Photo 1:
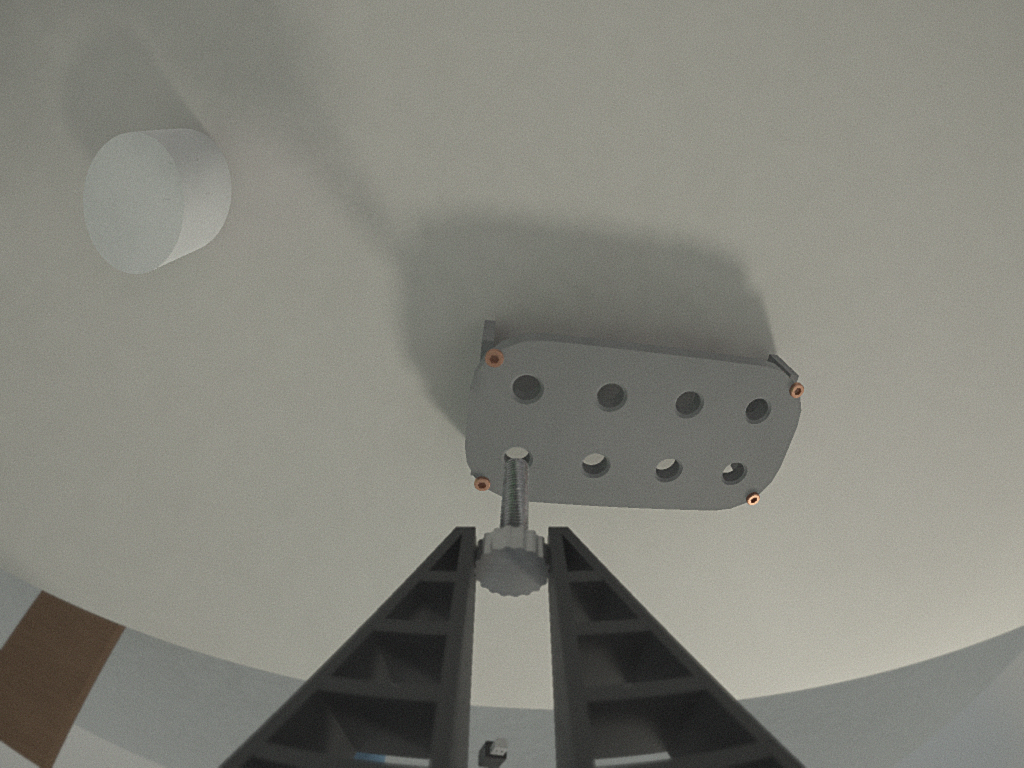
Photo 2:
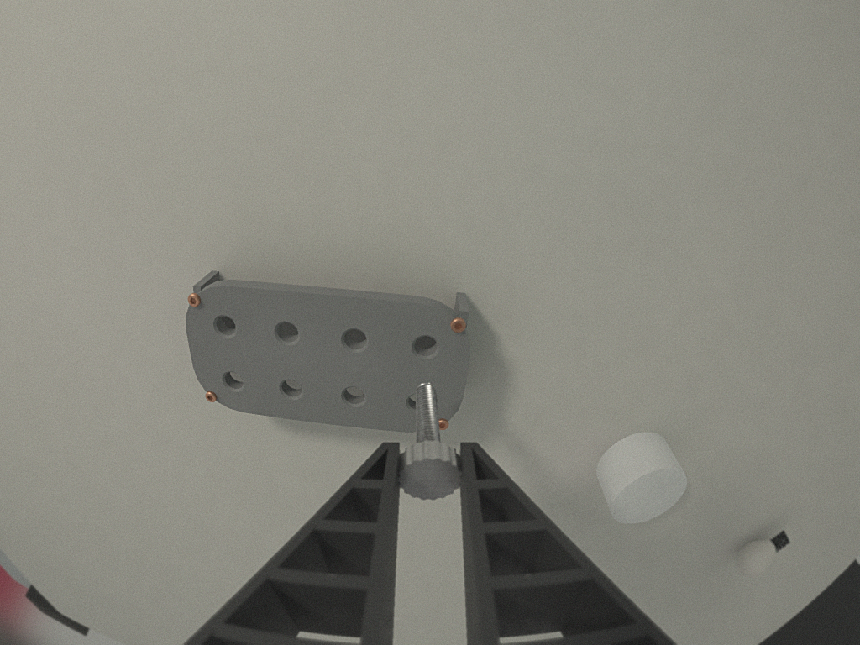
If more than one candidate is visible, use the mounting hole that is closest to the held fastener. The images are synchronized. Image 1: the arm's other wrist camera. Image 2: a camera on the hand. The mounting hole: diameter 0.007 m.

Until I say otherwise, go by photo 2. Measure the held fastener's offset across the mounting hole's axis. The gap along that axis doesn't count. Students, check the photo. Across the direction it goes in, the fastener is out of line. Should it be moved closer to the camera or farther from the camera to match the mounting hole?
Closer

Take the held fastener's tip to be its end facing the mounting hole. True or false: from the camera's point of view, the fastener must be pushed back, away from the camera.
False

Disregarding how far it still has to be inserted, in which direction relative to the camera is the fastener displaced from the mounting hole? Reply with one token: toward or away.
away

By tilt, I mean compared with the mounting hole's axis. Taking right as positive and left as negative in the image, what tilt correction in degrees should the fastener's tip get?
2°

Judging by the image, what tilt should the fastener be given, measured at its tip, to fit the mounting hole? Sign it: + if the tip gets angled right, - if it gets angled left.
2°

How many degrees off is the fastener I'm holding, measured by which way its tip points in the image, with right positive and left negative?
-2°
